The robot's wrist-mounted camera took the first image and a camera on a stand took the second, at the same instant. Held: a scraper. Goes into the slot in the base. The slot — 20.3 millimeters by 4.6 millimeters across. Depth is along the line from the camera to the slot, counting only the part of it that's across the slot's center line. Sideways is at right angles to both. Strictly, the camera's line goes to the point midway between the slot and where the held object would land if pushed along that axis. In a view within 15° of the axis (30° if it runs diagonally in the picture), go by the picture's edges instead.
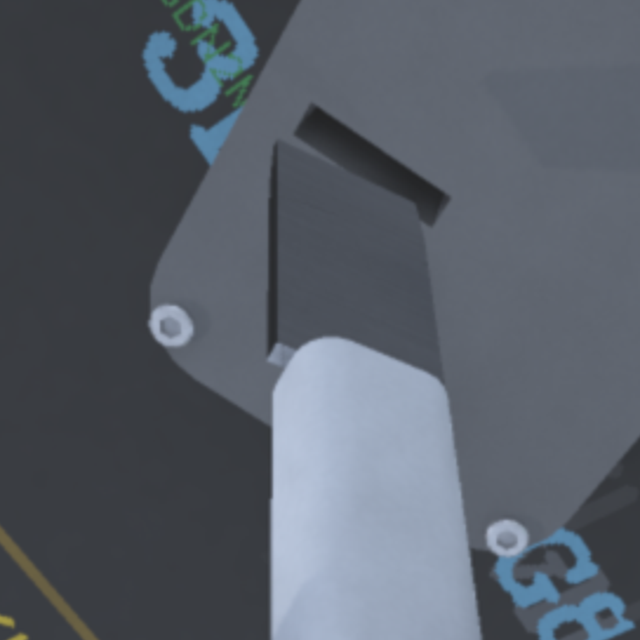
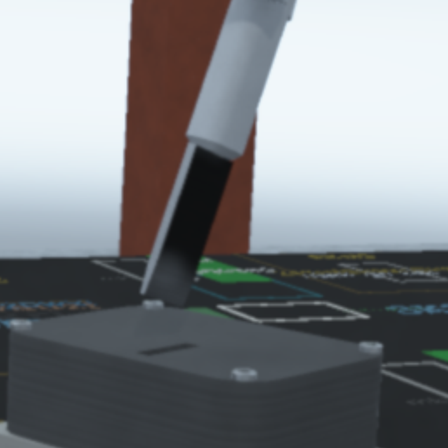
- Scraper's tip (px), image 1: [345, 175]
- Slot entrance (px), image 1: [372, 166]
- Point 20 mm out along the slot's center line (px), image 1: [345, 212]
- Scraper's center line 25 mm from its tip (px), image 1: [354, 301]
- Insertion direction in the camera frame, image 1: [0.14, -0.52, 0.84]
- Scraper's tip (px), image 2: [161, 300]
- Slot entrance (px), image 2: [168, 349]
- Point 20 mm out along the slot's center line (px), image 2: [172, 270]
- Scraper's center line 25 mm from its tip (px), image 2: [194, 205]
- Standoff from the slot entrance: 12.6 mm
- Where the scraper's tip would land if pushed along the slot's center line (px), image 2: [159, 349]
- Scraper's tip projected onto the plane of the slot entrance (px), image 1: [362, 148]
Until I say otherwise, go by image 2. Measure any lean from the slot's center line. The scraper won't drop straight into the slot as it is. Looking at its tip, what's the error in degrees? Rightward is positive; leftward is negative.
-16°
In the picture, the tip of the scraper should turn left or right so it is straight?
right
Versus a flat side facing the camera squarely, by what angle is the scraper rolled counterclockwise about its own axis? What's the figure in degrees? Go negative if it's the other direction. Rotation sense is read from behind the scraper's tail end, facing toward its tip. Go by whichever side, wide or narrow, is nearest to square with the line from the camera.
-35
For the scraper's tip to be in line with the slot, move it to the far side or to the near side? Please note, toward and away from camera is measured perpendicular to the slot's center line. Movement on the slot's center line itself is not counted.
Far side
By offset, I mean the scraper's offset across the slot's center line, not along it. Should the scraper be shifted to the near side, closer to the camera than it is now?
No
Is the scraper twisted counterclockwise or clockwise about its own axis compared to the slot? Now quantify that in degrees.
3° counterclockwise
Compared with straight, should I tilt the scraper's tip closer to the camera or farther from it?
Farther from the camera.
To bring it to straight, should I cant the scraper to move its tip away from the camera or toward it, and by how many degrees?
Tip away from the camera, 9°
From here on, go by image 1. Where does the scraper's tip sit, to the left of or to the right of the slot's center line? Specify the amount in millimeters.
2.1 mm left
